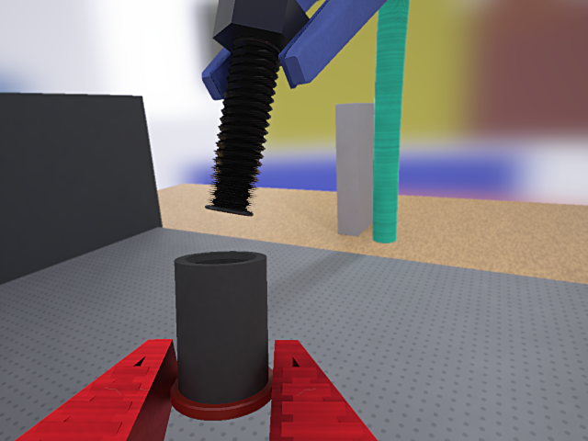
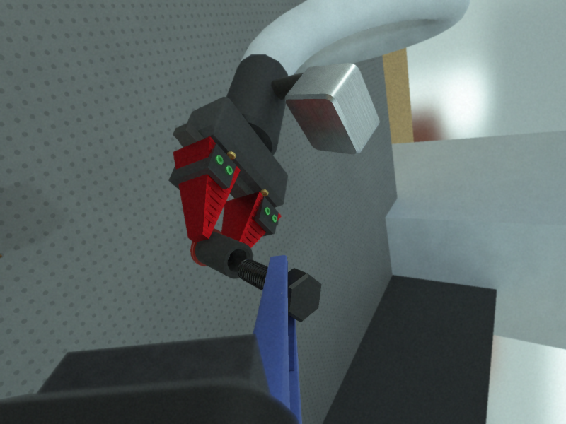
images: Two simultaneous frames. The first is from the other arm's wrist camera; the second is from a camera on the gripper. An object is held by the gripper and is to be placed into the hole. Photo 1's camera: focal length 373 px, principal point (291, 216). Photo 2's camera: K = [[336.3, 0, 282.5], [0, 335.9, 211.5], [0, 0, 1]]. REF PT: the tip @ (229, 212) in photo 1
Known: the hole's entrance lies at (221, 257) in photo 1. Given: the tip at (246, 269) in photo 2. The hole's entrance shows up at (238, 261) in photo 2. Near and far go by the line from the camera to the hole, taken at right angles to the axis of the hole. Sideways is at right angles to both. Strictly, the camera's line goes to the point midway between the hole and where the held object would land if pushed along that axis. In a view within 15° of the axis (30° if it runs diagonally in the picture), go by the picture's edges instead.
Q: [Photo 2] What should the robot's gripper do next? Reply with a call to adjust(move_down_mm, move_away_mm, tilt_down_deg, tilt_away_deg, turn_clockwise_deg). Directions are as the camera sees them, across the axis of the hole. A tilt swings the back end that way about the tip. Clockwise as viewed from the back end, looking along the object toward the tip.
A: adjust(-1.9, 1.7, -1, 11, 0)

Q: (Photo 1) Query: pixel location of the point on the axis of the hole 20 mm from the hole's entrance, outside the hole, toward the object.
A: (218, 152)

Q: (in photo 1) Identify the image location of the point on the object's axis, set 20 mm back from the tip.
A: (246, 112)

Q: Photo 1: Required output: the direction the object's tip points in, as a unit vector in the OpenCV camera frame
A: [-0.17, 0.98, 0.01]

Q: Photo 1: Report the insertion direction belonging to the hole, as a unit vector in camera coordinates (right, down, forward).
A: [0.02, 1.00, 0.05]

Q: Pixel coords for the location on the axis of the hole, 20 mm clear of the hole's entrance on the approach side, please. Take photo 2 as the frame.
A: (267, 274)

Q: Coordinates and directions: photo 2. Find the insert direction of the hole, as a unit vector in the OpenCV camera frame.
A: [-0.72, -0.19, 0.67]

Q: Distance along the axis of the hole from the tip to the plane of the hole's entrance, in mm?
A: 8.6 mm

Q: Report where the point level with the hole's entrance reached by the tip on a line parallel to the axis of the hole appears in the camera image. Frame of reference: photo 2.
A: (234, 263)

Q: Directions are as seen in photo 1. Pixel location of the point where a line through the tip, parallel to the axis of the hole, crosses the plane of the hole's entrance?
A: (230, 255)

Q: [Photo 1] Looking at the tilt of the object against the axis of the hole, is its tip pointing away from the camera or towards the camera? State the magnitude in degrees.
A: 1 deg towards

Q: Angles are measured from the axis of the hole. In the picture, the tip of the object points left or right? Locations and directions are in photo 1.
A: left

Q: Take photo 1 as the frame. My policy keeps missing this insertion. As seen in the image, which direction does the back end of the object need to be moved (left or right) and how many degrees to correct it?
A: Left, 11 degrees

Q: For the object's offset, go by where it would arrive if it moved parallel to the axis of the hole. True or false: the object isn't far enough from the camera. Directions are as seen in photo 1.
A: False

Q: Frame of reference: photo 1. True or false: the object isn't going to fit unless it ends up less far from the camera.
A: True
